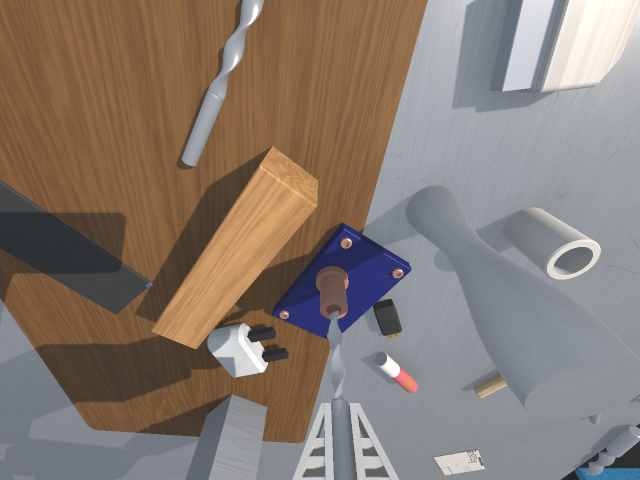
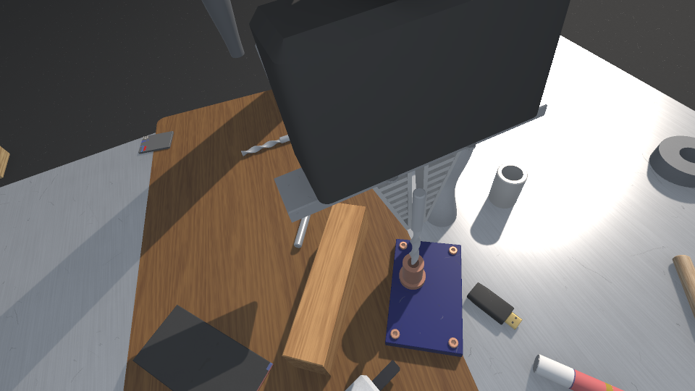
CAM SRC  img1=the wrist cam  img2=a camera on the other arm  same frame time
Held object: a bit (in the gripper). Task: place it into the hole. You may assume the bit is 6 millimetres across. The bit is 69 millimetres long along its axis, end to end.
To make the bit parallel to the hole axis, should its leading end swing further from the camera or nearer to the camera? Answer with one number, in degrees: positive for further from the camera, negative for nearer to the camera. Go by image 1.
0
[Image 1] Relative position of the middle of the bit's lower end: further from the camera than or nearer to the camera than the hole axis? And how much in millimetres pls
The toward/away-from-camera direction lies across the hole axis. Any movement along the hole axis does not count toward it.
0.0 mm
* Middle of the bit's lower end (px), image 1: [334, 314]
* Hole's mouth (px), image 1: [333, 309]
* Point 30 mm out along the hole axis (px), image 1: [337, 371]
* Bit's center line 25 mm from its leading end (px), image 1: [337, 366]
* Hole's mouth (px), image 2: [413, 262]
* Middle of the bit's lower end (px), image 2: [413, 260]
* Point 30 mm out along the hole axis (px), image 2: [415, 238]
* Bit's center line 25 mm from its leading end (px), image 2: [415, 240]
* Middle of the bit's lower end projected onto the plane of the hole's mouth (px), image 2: [413, 262]
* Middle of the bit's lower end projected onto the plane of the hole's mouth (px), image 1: [333, 309]
